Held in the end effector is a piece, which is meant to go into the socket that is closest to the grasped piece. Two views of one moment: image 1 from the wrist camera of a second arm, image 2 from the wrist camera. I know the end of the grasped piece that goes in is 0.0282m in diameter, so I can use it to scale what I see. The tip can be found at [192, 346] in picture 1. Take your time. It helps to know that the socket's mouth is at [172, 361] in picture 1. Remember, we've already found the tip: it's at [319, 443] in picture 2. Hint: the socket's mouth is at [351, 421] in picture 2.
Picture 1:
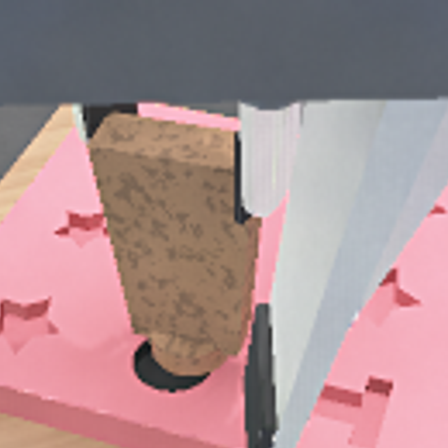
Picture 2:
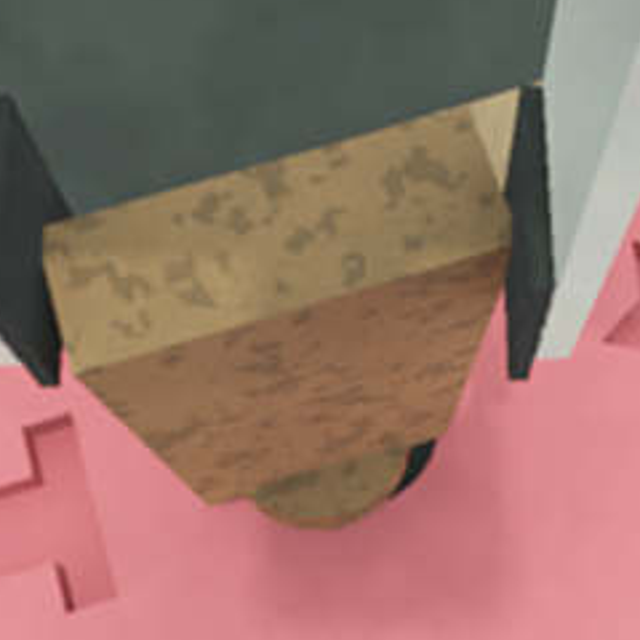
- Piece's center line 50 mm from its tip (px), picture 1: [184, 231]
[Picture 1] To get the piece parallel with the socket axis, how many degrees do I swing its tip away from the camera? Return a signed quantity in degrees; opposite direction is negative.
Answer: -1
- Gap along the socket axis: 6 mm
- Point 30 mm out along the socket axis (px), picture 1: [171, 296]
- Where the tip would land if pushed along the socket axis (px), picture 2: [322, 452]
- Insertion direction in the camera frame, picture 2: [0.04, 0.30, 0.95]
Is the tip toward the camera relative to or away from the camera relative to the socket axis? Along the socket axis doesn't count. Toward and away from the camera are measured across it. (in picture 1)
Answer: Away
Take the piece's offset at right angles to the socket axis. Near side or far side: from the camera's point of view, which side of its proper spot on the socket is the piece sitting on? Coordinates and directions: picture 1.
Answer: Far side
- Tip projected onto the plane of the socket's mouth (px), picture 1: [192, 358]
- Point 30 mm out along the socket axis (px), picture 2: [339, 370]
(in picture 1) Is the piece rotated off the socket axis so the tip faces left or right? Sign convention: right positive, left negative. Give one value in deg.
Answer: 3
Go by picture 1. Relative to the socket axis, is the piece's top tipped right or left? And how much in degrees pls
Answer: Left, 3°
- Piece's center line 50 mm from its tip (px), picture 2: [297, 335]
